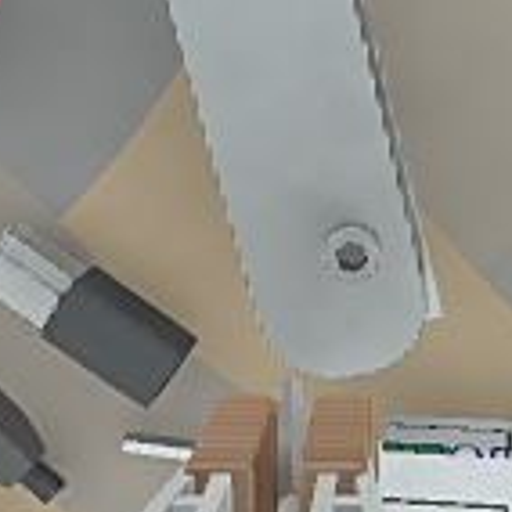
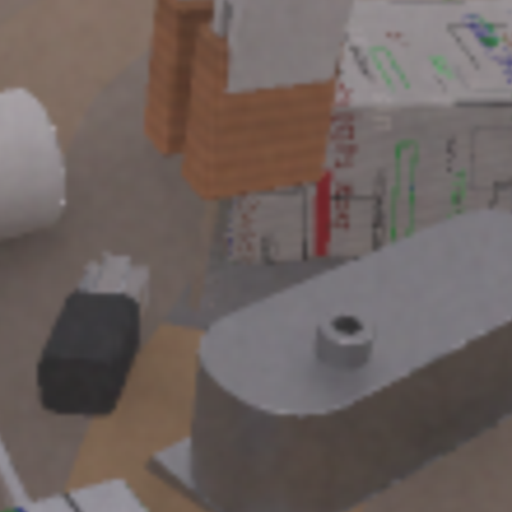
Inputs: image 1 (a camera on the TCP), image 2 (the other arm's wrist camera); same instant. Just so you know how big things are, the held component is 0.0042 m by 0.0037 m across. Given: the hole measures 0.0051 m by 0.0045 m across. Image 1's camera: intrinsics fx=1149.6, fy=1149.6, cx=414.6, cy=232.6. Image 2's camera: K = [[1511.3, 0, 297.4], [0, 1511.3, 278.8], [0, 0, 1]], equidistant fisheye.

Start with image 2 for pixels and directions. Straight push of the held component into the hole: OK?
No. Swing the held component's back end 4 deg left and 4 deg to the far side, pivoting on its tip. Turn it 18 deg counterclockwise, as seen from its back end. Move the held component 22.1 mm right and 3.1 mm to the far side. Then push it straight in.
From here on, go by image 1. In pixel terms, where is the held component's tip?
(290, 390)
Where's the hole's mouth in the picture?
(351, 256)
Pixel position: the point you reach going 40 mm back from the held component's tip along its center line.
(292, 504)
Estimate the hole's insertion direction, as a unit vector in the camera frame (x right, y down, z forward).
[-0.01, -0.22, 0.97]
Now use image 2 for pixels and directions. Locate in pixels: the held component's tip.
(200, 305)
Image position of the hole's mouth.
(346, 325)
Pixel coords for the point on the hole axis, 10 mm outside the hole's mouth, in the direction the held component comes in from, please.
(356, 270)
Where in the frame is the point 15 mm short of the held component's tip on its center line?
(215, 225)
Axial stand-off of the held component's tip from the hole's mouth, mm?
2.4 mm
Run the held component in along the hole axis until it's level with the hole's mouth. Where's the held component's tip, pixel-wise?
(199, 318)
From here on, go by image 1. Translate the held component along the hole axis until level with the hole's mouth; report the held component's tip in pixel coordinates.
(292, 384)
